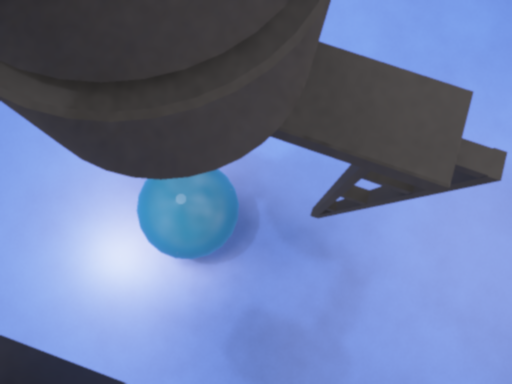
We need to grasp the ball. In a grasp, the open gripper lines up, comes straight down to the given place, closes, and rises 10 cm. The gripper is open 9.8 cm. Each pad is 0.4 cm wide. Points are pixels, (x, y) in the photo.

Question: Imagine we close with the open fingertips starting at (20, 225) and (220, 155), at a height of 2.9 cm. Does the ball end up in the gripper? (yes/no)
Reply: no
